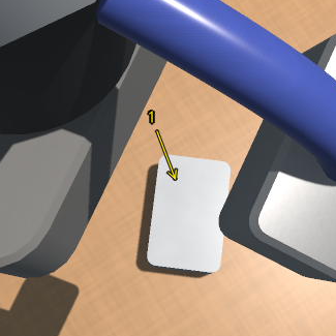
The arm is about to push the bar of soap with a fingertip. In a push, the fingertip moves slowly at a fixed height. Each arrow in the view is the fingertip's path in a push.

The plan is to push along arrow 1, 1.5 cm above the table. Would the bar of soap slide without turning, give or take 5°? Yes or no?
Yes

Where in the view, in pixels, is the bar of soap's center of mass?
(188, 214)

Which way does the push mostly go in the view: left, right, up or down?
down

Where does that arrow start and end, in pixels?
From (156, 130) to (175, 178)
